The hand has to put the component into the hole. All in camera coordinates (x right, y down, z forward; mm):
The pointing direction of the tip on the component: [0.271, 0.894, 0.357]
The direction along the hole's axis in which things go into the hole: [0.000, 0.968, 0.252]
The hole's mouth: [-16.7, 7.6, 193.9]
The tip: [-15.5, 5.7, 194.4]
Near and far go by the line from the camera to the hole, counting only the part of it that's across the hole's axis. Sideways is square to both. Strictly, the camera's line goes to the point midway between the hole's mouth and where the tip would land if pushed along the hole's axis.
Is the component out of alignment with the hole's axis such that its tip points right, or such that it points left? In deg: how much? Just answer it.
right, 16.3°
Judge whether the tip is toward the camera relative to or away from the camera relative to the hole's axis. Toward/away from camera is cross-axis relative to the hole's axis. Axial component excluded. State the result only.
away
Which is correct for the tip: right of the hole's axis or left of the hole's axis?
right
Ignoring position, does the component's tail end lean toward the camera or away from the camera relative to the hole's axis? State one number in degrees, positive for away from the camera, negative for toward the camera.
-5.8
